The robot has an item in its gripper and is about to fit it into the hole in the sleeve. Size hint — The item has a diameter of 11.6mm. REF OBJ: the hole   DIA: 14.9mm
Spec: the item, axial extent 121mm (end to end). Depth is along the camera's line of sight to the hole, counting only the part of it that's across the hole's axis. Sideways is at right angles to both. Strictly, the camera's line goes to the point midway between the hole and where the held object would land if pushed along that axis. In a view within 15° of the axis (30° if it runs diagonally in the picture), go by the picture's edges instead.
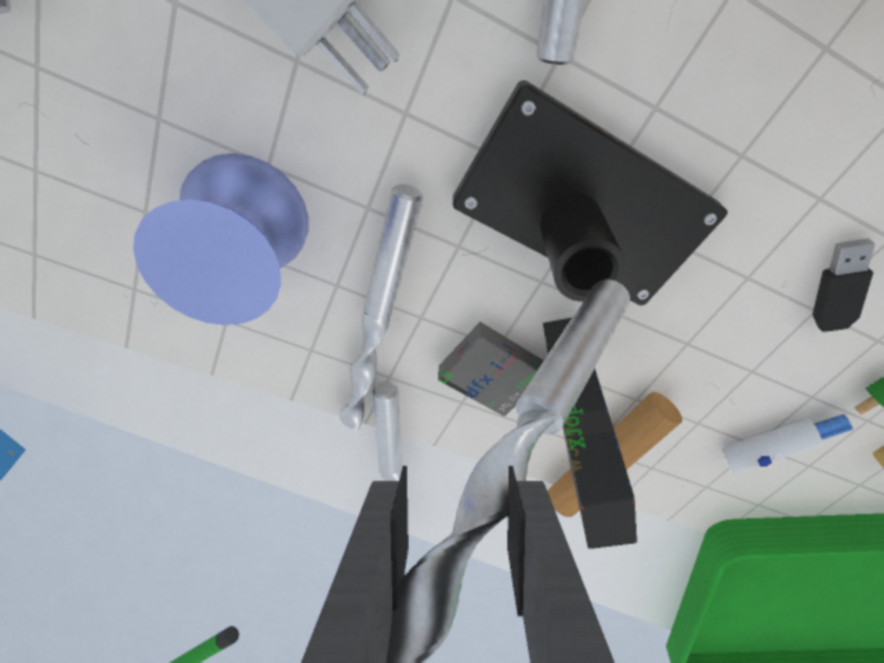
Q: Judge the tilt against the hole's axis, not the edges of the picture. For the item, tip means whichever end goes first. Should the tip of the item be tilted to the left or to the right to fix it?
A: The tip should be tilted to the left.
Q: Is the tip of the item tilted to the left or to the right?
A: The tip is tilted to the right.
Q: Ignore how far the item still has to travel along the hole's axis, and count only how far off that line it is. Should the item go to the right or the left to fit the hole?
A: It should go to the left.
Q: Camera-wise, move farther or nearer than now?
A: Nearer
